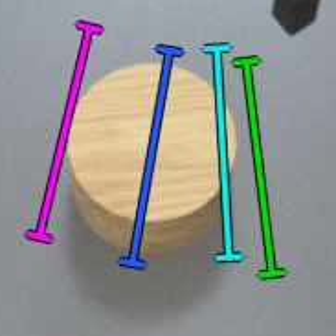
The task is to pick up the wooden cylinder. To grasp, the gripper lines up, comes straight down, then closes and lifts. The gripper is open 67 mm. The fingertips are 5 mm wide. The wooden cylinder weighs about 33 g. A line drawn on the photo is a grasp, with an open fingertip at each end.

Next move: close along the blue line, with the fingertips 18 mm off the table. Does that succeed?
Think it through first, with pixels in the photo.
Open fingertips: [132, 263] and [169, 50]
Way in: clear.
The fingers overlap it by 12 mm from their tips.
Width at the pads: 47 mm
Once gripped, the pads press on it head-on.
Weight: about 33 g
Center of mass: [151, 159], 1 mm horizontally from the middle of where it's gripped
The pads can hold that.
Answer: Yes
